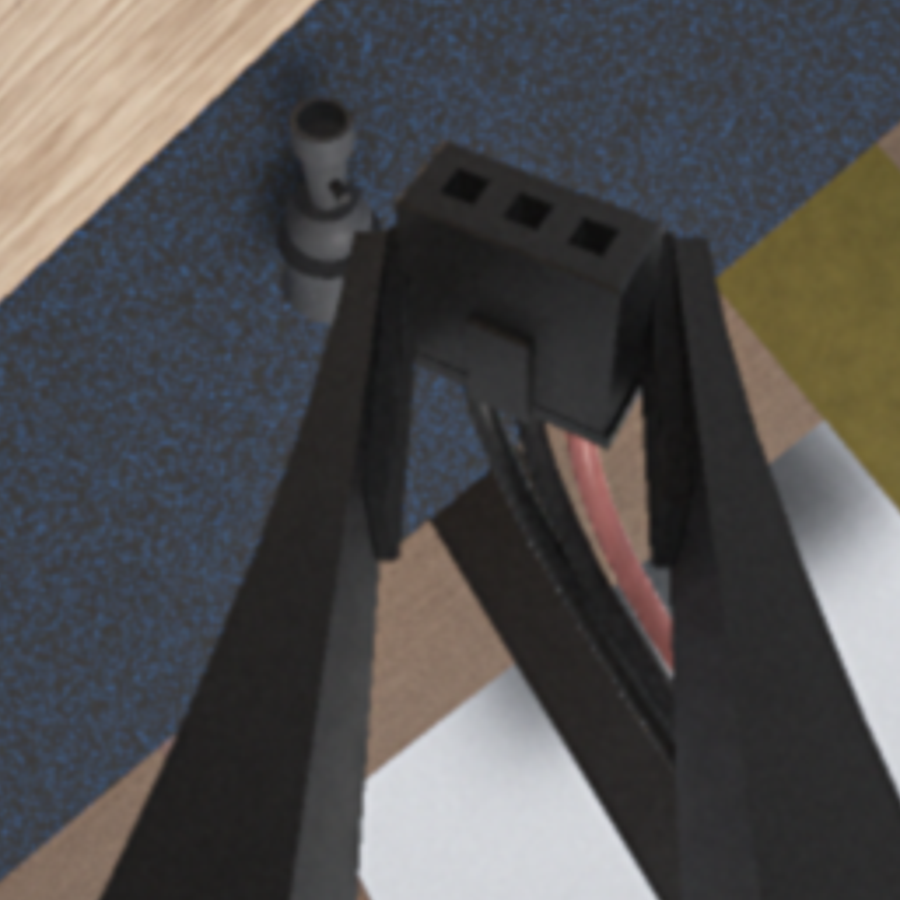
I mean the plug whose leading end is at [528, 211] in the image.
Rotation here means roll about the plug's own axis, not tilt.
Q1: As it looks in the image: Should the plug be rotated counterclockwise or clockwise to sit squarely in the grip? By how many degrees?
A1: 27 deg counterclockwise

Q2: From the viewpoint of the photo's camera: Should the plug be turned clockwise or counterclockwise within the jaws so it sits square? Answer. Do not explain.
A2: counterclockwise
